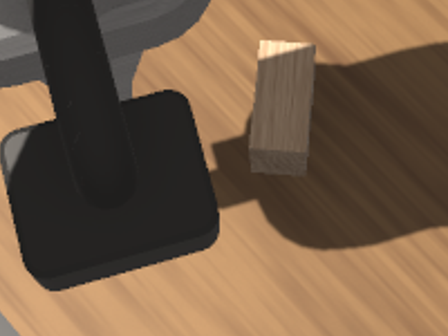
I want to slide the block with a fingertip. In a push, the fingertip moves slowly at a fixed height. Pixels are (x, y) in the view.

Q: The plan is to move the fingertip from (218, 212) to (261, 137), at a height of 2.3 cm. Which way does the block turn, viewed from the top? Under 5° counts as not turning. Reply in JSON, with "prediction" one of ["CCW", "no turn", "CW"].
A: {"prediction": "no turn"}
